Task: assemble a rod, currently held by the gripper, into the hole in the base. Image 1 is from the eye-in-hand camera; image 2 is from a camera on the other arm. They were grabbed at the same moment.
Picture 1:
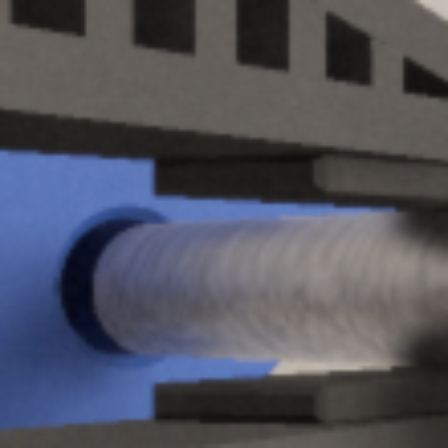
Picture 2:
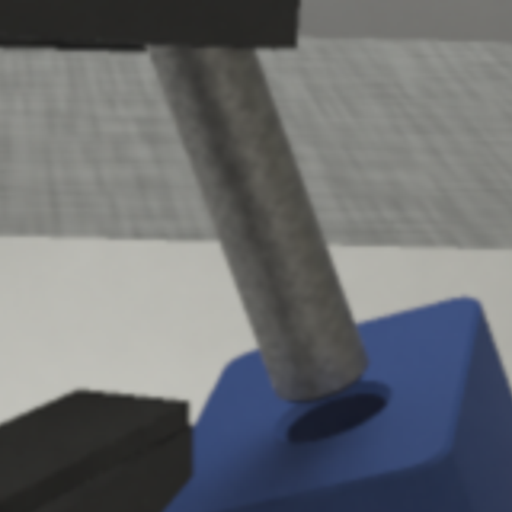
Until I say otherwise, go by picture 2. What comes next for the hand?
It's lined up and straight, so slide it straight in.
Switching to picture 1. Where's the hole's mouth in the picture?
[129, 287]
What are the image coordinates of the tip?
[149, 289]
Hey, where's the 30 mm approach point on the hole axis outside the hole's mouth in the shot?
[328, 286]
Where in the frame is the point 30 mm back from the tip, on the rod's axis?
[353, 288]
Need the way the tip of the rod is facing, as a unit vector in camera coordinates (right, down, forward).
[-0.59, 0.00, 0.80]
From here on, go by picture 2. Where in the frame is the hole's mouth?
[332, 411]
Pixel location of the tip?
[324, 383]
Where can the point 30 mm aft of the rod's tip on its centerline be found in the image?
[222, 105]
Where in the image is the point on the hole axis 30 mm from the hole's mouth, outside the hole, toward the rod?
[231, 135]
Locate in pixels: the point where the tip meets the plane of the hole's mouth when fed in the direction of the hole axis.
[334, 410]
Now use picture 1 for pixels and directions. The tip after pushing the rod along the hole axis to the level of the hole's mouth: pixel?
[131, 289]
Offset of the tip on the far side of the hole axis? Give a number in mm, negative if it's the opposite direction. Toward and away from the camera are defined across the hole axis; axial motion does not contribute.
0
